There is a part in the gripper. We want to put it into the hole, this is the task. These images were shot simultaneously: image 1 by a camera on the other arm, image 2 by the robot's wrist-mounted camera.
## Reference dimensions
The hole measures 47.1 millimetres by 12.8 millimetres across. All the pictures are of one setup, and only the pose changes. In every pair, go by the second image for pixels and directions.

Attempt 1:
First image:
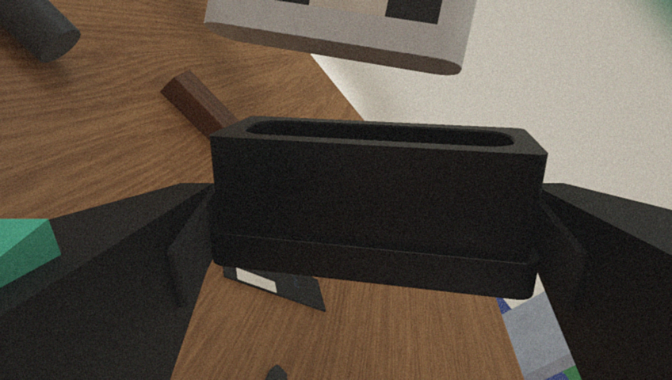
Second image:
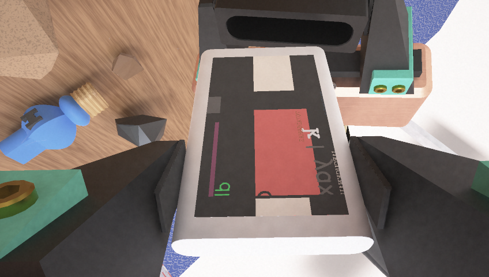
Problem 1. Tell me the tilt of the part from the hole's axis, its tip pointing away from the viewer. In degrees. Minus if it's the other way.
+18
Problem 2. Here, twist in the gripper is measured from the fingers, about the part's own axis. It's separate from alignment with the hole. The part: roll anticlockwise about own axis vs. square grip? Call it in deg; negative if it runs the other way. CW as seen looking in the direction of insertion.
0
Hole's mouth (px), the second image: [288, 31]

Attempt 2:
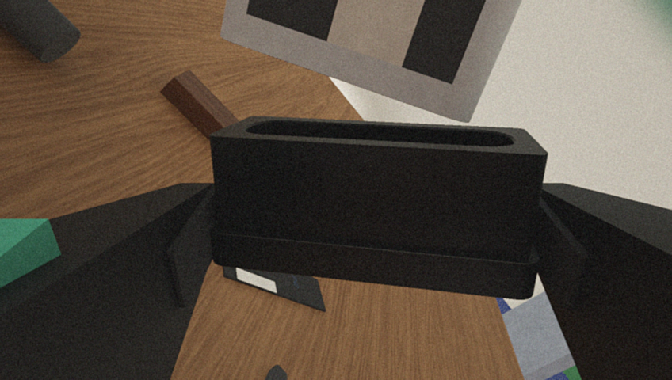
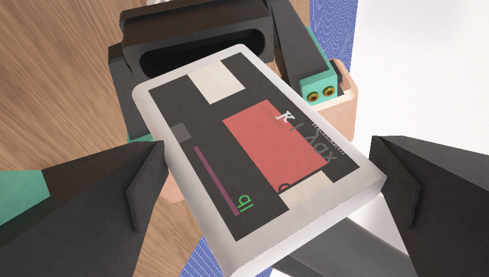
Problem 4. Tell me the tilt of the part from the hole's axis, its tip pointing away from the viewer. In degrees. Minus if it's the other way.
+1
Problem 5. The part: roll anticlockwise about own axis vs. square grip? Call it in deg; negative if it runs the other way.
+4
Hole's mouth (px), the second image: [204, 55]

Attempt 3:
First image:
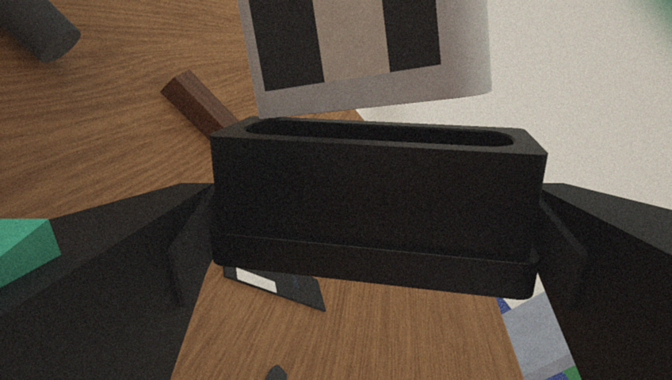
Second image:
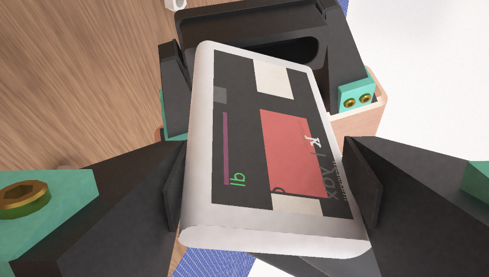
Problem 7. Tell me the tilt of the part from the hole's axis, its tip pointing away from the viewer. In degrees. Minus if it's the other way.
+7
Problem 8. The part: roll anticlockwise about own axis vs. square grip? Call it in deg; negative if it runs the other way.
-20
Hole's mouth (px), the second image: [259, 59]
